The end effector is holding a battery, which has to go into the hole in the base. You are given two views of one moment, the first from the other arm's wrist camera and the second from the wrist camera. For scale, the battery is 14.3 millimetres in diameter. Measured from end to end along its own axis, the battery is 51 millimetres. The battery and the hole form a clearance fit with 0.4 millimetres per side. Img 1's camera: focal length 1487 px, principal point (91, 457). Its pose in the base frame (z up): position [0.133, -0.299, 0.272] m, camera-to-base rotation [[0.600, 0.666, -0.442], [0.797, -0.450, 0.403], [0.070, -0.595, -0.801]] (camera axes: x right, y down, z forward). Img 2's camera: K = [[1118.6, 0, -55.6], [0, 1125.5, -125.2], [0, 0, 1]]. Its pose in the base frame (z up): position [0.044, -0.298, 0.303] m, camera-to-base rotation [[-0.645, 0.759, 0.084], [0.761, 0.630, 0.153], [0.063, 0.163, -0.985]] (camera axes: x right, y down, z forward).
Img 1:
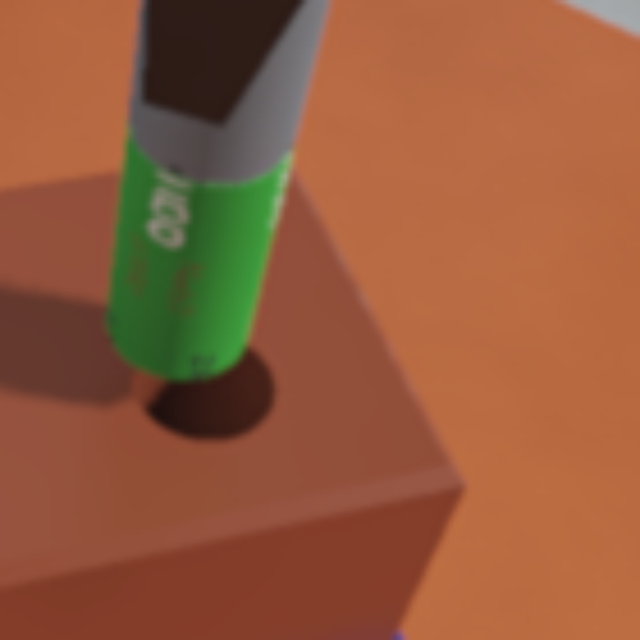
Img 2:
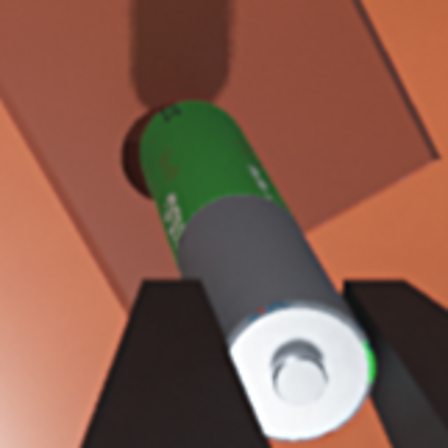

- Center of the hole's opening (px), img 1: (203, 384)
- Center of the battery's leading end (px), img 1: (176, 323)
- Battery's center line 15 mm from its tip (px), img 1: (194, 224)
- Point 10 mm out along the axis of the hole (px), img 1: (217, 319)
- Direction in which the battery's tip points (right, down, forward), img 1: [-0.06, 0.52, 0.85]
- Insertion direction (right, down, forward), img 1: [-0.07, 0.59, 0.80]
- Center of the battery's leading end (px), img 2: (192, 149)
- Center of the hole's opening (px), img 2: (172, 154)
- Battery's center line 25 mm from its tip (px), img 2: (234, 240)
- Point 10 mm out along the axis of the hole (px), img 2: (192, 184)
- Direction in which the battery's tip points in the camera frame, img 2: [0.03, -0.17, 0.99]
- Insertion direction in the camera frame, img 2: [-0.06, -0.16, 0.98]
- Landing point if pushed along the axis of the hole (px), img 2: (177, 128)
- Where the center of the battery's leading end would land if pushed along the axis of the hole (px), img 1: (168, 372)
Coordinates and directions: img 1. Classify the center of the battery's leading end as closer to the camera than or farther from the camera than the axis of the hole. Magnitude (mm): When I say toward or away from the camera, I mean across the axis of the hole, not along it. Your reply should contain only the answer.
0.7 mm farther
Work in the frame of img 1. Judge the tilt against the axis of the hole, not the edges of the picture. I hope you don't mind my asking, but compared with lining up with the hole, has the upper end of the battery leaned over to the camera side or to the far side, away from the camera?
Camera side
